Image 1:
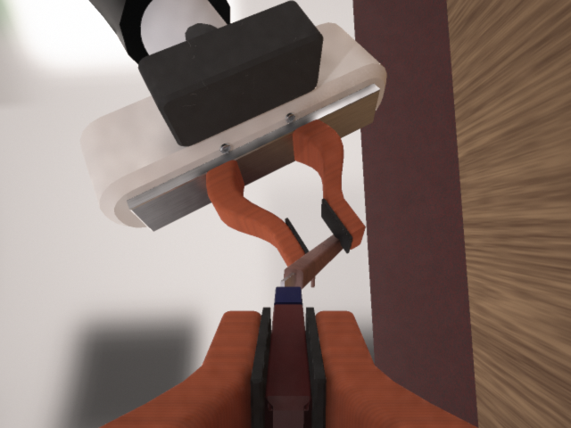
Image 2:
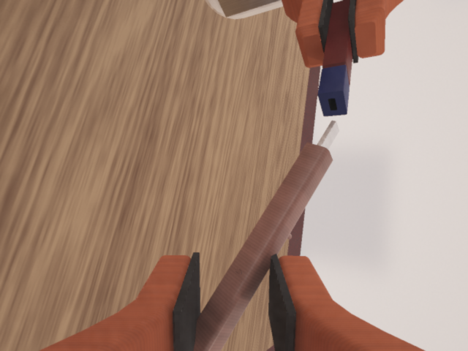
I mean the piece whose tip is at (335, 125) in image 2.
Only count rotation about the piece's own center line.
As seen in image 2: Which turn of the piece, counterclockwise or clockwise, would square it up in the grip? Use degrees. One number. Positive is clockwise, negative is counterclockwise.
34
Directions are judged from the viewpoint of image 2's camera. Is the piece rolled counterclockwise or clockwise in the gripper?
counterclockwise
